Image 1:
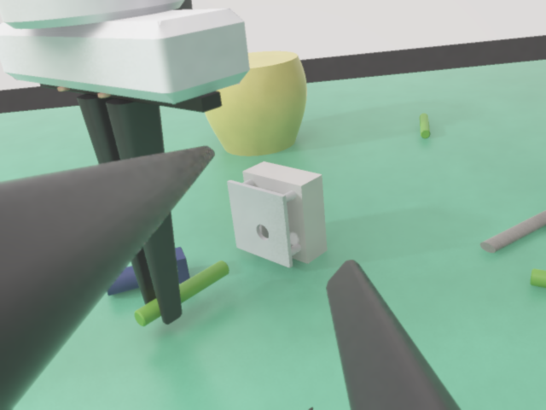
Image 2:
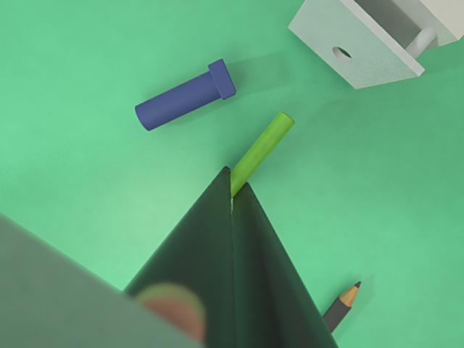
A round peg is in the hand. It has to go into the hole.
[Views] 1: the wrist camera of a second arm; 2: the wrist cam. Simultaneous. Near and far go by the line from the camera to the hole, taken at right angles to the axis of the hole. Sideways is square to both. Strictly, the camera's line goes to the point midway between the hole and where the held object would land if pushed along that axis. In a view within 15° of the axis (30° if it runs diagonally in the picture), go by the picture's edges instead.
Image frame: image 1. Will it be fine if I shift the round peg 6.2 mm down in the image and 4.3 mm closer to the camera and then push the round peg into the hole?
No. That move goes the wrong way. Move the round peg 6.2 mm up in the image and 4.3 mm closer to the camera. Then push it straight in.
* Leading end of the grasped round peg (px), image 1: [224, 267]
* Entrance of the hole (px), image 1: [262, 232]
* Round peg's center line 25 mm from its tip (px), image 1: [191, 287]
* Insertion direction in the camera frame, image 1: [0.67, -0.37, 0.64]
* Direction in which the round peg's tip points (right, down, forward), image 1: [0.67, -0.37, 0.64]
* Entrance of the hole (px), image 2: [342, 55]
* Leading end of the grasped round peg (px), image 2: [288, 116]
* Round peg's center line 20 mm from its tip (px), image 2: [261, 148]
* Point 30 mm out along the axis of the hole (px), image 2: [296, 110]
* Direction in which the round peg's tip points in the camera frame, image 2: [0.62, -0.76, -0.18]
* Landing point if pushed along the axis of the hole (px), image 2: [335, 59]
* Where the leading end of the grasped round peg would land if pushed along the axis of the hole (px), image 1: [264, 243]
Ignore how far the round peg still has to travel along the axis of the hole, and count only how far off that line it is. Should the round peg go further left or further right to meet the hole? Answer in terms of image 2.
right
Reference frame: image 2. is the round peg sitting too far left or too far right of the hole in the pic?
too far left
